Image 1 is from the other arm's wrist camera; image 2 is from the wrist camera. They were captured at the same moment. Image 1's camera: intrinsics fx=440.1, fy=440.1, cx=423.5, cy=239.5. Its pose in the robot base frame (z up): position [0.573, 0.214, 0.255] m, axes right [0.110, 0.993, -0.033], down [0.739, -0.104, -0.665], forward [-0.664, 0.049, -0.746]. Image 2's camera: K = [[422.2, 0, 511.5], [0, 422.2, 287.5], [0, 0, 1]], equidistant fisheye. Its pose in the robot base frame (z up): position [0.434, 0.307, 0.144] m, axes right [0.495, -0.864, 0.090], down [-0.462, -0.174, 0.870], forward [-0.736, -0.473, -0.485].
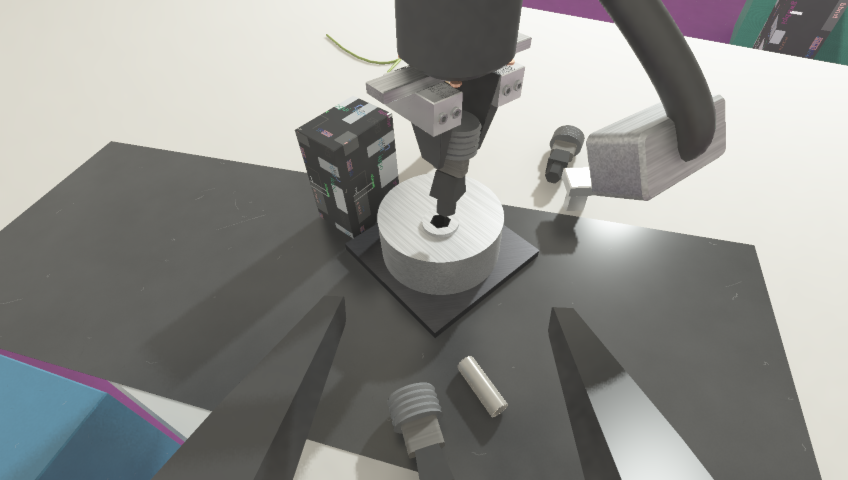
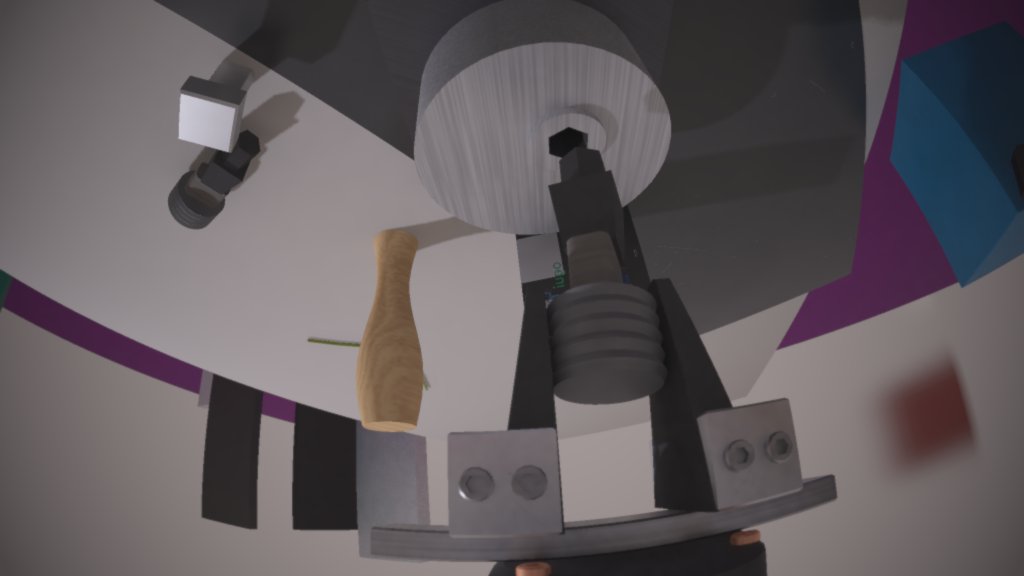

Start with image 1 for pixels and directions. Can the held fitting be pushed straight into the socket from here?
Not yet. Swing the held fitting's back end 5 degrees to the left and 3 degrees toward the viewer, pivoting on its tip. Turn it 17 degrees clockwise, as seen from its back end. Shift the held fitting 3.3 mm to the left and 5.3 mm away from the viewer. Then guide it straight in.
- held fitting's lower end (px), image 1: (445, 210)
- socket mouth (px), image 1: (440, 221)
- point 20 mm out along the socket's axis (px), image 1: (440, 198)
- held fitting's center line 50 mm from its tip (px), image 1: (453, 142)
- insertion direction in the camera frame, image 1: [0.03, 0.67, 0.75]
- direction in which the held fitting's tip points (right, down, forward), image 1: [-0.05, 0.70, 0.72]
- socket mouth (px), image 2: (568, 144)
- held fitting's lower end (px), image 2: (582, 162)
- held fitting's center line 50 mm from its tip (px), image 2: (603, 326)
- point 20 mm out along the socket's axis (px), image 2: (580, 190)
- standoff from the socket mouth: 15.1 mm
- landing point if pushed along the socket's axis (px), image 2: (572, 128)
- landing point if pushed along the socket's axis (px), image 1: (445, 226)

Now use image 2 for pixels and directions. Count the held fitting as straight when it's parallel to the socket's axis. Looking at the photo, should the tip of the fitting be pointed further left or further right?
It should be pointed further left.

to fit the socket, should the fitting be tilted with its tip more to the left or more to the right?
left
